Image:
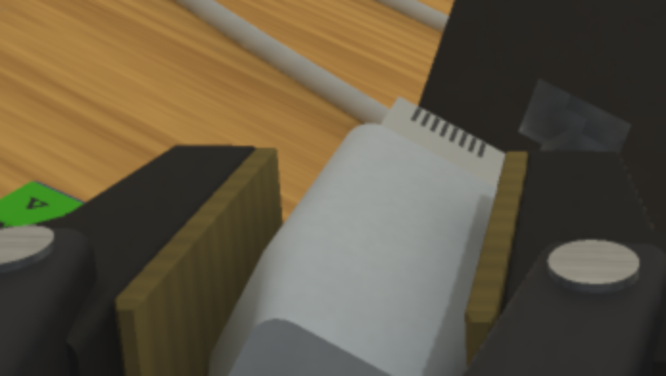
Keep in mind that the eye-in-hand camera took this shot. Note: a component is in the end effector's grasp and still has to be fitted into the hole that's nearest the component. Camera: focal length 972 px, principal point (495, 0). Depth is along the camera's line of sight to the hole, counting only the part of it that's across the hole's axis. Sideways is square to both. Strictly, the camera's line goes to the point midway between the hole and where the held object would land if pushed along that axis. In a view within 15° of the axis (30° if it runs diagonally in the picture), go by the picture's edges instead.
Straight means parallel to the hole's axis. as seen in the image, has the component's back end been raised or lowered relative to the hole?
it's been lowered.

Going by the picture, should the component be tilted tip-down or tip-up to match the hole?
tip-down

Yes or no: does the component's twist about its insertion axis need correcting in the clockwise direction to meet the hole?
No

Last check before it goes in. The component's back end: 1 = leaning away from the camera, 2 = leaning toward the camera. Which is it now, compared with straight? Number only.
2

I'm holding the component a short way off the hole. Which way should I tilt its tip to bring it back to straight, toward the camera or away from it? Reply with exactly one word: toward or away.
toward

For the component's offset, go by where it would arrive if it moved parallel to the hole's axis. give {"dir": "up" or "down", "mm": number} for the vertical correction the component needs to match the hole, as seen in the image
{"dir": "down", "mm": 4.5}

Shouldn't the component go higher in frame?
No

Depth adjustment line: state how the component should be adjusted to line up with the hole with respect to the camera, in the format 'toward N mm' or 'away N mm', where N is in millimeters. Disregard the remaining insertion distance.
toward 3.2 mm

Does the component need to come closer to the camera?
Yes.
